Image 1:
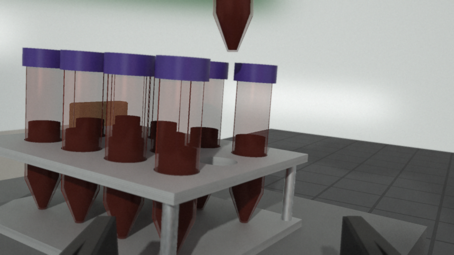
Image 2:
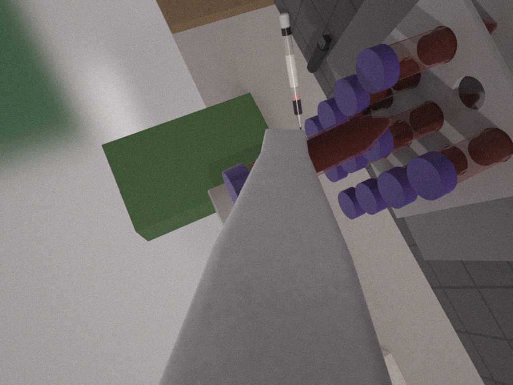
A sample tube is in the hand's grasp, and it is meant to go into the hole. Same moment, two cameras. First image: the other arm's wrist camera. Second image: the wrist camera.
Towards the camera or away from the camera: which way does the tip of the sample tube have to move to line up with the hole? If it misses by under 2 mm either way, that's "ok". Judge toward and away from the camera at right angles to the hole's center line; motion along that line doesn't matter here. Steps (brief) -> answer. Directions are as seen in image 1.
Image 1: tip at [232, 52], hole at [217, 160]
Image 2: tip at [388, 120], hole at [468, 94]
Let g be the gap along the axis, d the offset away from image 1's camera, and s the offset to the right in image 1
s ≈ 3.0 mm
In image 1 it looks 41.9 mm out along the axis: 0.98 g + 0.2 d = 41.9
In image 2 it looks -2.8 mm across the axis (down is positive): -0.76 d - 0.65 s = -2.8
Solving: g = 42.5 mm, d = 1.1 mm
Answer: ok

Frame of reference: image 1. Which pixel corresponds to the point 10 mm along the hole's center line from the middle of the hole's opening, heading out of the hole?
[218, 135]

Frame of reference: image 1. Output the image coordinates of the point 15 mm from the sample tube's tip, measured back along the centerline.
[233, 11]

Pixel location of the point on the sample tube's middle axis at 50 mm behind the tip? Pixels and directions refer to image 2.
[280, 171]

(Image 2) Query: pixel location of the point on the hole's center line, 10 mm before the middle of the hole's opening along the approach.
[450, 101]

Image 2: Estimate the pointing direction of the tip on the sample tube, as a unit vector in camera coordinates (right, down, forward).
[0.88, -0.43, 0.19]

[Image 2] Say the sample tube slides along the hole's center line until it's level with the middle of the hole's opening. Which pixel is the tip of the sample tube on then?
[468, 87]

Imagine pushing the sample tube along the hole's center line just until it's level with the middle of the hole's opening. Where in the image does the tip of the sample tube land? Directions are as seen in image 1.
[224, 160]

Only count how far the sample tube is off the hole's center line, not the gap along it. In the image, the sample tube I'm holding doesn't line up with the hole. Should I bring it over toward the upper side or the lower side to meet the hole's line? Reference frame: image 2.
lower
